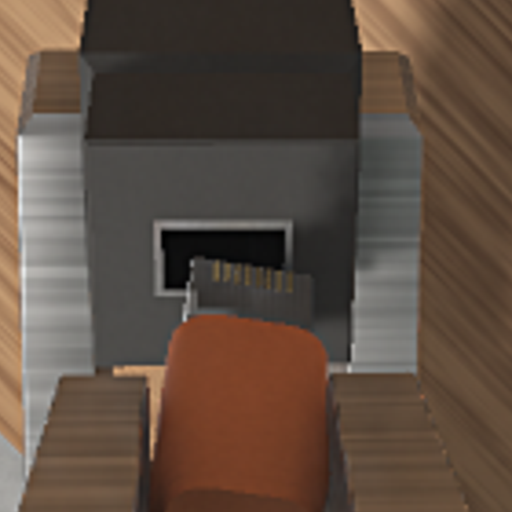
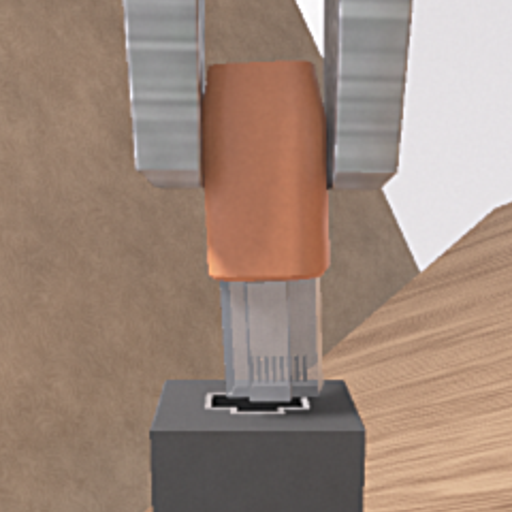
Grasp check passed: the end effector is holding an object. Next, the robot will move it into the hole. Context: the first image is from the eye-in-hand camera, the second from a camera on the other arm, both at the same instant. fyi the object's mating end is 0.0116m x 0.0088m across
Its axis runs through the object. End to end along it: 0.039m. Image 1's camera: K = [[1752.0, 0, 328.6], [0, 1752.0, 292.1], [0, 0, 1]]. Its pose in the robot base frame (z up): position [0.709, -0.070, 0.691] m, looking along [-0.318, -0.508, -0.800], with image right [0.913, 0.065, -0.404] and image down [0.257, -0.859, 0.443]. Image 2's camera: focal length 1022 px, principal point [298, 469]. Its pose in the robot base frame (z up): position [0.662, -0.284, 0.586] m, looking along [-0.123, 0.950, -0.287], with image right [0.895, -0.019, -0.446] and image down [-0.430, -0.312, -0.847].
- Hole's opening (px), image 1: [223, 258]
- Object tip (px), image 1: [247, 294]
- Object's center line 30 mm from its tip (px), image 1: [238, 480]
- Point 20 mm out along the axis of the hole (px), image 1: [225, 372]
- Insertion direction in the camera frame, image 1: [-0.06, -0.51, 0.86]
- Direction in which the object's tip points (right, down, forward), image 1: [-0.01, -0.51, 0.86]
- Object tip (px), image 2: [275, 392]
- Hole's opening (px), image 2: [256, 401]
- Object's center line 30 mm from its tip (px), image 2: [265, 146]
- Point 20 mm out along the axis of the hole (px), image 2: [257, 245]
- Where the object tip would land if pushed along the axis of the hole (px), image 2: [275, 406]
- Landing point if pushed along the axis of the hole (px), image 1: [247, 284]

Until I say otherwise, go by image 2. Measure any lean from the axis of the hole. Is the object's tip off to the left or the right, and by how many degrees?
The right, 3°

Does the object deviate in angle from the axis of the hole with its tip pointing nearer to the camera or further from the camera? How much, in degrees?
0°

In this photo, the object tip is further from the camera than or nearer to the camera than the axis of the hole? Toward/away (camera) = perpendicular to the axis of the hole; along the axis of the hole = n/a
Nearer

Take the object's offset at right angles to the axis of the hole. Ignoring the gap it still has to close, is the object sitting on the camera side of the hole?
Yes

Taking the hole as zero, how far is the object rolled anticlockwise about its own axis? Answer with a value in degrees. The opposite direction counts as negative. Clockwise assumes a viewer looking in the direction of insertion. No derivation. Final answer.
-9

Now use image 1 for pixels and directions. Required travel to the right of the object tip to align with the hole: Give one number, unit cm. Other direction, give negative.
-0.23
